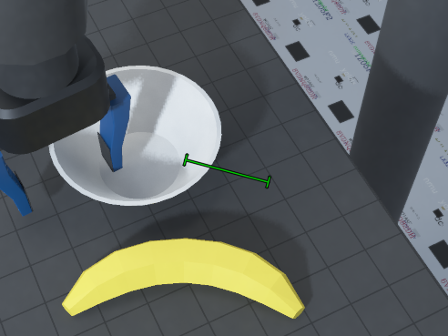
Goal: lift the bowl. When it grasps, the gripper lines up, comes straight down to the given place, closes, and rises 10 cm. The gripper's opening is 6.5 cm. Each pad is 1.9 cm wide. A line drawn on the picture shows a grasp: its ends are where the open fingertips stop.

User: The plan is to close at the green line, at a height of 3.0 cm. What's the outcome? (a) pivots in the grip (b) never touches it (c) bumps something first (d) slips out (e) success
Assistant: a
